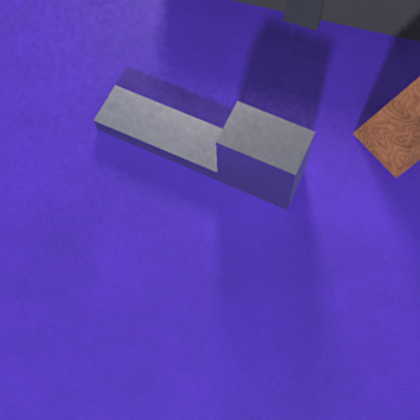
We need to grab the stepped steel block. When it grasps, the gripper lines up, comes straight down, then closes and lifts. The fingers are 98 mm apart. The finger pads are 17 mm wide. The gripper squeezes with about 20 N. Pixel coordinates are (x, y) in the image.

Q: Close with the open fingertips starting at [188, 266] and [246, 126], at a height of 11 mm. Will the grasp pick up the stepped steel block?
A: Yes.
